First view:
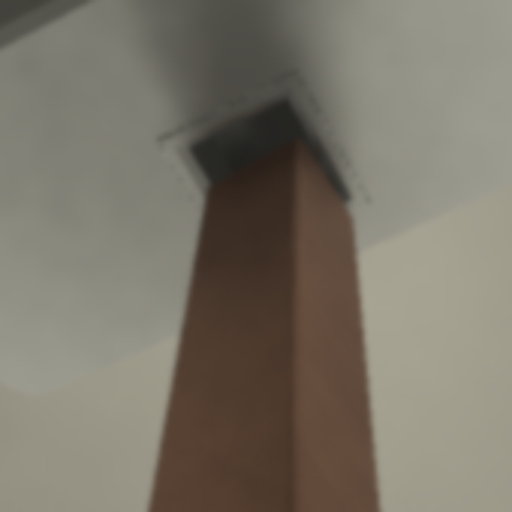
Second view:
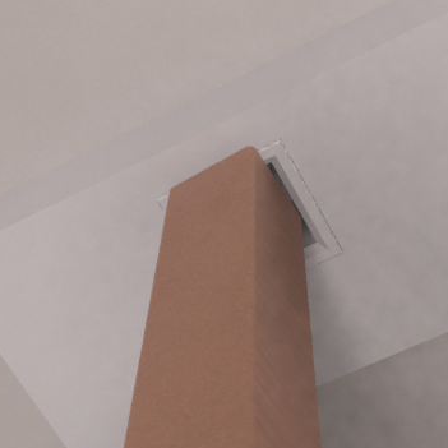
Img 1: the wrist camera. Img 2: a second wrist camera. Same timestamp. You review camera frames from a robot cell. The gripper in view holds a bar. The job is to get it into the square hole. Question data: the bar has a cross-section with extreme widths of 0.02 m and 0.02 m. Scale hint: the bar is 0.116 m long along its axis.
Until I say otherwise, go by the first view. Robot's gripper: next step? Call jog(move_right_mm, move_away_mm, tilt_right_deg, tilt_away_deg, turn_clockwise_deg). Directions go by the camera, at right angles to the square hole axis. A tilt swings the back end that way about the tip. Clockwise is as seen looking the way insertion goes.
jog(-3.3, -5.5, 0, 0, 3)
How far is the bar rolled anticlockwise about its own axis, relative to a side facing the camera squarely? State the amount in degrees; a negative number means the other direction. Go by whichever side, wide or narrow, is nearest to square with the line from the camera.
+34
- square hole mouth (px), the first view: (263, 173)
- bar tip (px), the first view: (280, 206)
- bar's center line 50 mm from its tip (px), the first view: (273, 368)
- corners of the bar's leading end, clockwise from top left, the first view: (203, 189), (299, 136), (356, 224), (262, 274)
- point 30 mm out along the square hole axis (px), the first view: (257, 254)
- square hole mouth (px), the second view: (250, 227)
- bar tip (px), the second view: (235, 206)
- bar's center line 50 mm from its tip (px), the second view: (229, 353)
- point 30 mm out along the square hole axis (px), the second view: (249, 307)
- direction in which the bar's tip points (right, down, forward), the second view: [0.04, -0.35, 0.94]
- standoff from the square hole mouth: 2.0 mm
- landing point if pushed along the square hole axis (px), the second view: (235, 201)
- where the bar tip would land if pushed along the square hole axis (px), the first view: (280, 202)
